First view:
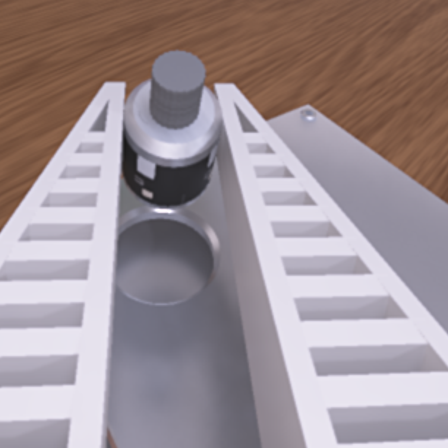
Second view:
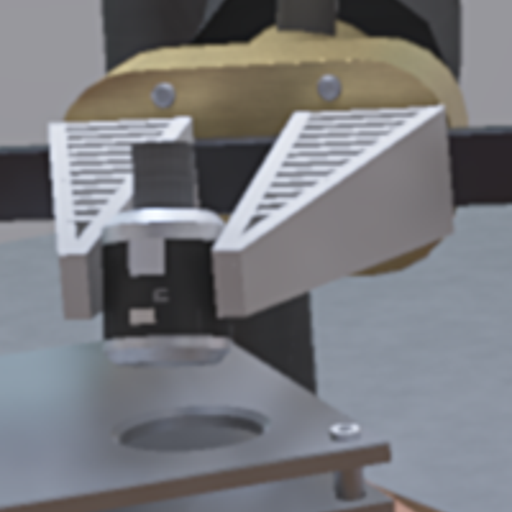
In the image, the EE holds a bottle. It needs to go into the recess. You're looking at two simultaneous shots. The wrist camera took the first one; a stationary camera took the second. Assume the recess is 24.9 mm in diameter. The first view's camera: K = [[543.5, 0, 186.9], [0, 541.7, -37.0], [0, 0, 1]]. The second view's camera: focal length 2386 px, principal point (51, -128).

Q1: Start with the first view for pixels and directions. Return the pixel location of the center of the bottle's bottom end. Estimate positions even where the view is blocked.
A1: (166, 171)
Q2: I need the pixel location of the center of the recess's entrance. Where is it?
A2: (161, 249)
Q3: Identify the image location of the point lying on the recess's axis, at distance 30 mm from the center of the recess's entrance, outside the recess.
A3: (167, 142)
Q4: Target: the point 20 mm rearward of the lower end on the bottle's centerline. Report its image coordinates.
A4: (172, 120)
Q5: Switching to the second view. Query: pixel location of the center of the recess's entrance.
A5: (190, 427)
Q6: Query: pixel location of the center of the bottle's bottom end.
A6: (167, 363)
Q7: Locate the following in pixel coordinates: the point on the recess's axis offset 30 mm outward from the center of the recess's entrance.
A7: (176, 252)
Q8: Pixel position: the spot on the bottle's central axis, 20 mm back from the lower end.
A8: (164, 242)
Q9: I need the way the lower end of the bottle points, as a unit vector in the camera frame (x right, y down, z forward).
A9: [0.01, 0.97, -0.26]
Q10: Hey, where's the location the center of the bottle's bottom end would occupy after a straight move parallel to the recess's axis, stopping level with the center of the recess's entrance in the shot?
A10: (174, 445)
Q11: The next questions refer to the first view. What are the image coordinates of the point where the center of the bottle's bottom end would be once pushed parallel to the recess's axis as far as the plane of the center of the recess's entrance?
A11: (163, 215)
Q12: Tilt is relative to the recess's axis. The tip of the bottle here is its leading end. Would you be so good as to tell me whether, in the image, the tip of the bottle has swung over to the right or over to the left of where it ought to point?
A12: It has swung 2° over to the left.
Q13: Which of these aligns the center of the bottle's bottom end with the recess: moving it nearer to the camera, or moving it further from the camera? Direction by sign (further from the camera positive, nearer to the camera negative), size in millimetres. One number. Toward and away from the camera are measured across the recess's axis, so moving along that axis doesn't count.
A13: -9.9
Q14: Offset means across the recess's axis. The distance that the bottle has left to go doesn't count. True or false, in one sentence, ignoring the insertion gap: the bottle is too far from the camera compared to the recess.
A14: True, it is too far from the camera.
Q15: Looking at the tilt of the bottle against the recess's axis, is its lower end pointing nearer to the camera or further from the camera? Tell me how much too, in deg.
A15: 18° further
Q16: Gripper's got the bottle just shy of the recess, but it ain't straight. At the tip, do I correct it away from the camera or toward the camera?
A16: Toward
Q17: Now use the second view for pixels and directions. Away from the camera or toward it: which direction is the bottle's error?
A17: Toward the camera.
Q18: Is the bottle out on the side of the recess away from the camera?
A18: No
